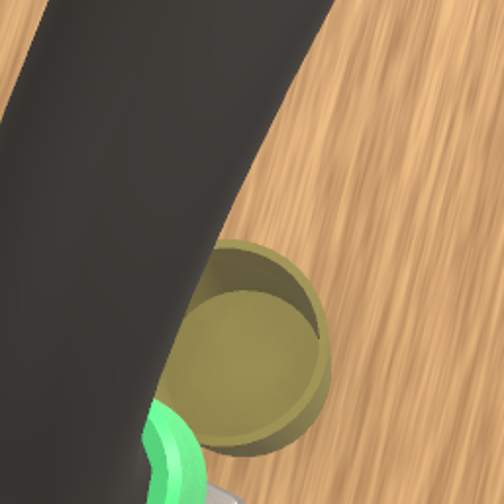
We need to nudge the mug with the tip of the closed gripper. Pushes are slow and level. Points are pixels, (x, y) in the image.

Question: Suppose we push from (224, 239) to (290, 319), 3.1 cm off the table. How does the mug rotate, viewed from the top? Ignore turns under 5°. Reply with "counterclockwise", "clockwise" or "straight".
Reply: clockwise
